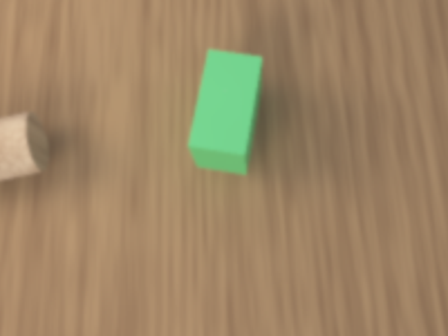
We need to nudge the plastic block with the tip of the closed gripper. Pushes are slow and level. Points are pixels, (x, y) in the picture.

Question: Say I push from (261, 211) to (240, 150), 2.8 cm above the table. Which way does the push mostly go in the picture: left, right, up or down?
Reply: up

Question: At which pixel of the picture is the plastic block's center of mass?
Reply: (228, 114)

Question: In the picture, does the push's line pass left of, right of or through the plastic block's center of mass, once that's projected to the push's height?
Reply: Through it

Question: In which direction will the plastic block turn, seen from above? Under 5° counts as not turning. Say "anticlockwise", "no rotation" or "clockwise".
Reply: no rotation
